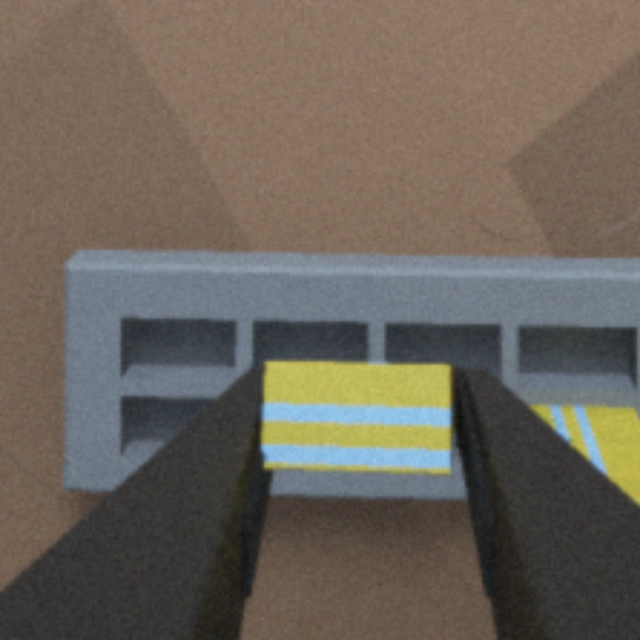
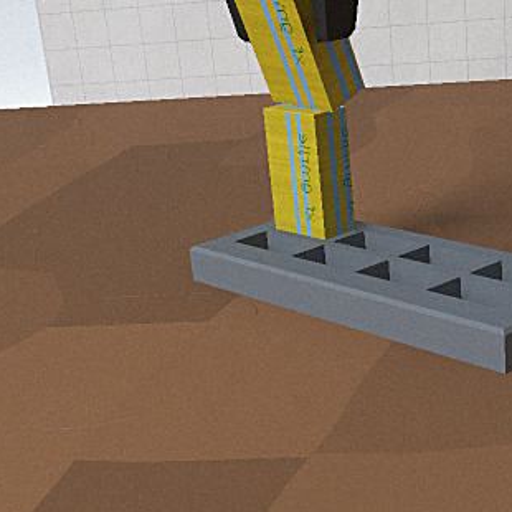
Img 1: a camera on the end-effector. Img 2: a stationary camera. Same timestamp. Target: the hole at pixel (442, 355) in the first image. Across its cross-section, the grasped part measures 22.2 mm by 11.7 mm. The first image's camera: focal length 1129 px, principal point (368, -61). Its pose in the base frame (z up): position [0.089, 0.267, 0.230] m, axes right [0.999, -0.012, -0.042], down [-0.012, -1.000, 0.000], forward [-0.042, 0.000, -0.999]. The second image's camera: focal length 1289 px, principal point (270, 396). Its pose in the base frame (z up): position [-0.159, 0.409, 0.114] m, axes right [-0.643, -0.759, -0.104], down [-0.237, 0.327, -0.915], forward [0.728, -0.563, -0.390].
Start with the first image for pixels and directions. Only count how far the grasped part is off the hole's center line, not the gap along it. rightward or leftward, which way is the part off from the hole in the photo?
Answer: leftward

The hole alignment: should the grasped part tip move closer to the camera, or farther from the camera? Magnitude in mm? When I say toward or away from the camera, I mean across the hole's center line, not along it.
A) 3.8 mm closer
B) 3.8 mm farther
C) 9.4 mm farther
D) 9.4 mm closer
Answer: C

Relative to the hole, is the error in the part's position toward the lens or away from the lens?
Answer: Toward the lens

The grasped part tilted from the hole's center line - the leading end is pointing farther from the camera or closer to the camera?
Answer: farther

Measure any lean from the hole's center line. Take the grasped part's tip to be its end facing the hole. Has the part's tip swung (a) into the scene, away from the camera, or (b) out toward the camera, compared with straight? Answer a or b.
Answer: a
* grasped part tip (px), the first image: (383, 404)
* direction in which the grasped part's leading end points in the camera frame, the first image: [0.09, 0.35, 0.93]
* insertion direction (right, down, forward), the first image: [0.04, 0.00, 1.00]
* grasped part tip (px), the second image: (318, 94)
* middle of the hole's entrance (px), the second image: (334, 256)
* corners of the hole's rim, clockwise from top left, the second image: (290, 255), (324, 244), (380, 257), (346, 270)
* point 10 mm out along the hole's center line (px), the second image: (331, 221)
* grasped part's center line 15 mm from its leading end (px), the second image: (299, 40)
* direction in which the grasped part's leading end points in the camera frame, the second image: [0.33, 0.73, 0.59]
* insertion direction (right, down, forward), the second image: [0.10, 0.91, 0.39]
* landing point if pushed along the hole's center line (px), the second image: (334, 272)
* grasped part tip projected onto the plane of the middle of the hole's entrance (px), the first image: (390, 306)
